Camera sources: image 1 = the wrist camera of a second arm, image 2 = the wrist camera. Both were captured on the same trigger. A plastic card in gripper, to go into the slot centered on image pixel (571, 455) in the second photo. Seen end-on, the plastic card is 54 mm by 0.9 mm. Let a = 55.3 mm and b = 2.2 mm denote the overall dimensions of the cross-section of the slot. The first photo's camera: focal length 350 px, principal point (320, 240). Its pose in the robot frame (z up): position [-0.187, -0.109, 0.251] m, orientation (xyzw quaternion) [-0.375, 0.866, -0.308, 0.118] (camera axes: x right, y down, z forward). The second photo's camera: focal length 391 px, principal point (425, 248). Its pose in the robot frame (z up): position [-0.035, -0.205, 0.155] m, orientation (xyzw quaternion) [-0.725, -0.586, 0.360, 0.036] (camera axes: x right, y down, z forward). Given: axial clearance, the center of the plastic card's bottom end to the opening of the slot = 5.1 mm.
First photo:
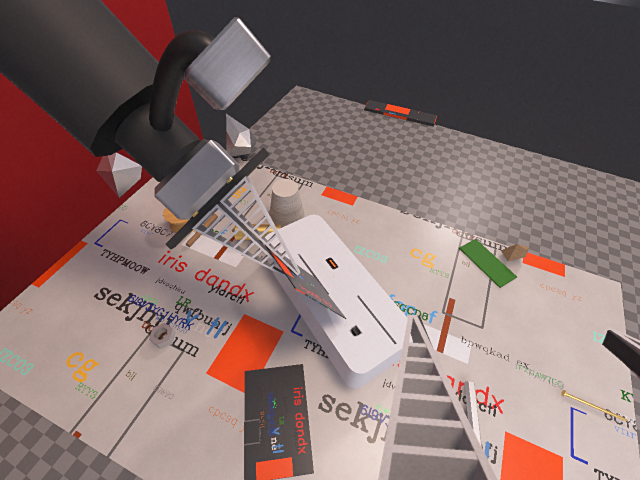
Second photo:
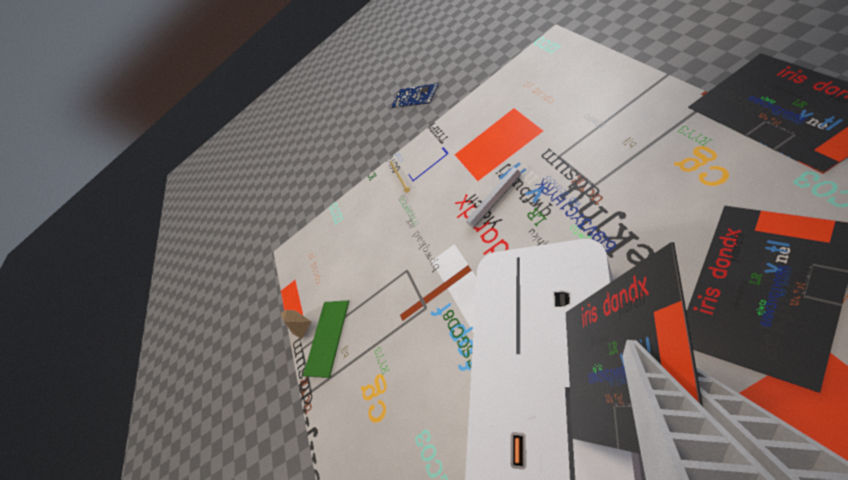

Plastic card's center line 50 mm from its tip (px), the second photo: (621, 359)
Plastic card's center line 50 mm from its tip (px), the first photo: (302, 279)
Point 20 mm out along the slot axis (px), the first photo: (313, 261)
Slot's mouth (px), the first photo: (312, 273)

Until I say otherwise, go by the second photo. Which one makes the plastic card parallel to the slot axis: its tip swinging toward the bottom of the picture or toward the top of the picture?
Down

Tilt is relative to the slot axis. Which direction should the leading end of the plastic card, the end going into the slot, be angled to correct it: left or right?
right
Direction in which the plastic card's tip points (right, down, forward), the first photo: [0.46, 0.42, 0.78]
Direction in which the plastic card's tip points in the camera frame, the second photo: [0.00, 0.37, 0.93]
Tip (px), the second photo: (569, 372)
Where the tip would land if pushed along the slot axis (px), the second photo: (571, 374)
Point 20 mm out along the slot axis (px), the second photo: (560, 451)

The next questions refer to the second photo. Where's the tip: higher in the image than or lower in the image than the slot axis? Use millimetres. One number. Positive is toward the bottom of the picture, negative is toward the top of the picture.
-32.4
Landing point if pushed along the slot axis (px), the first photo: (329, 300)
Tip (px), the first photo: (329, 297)
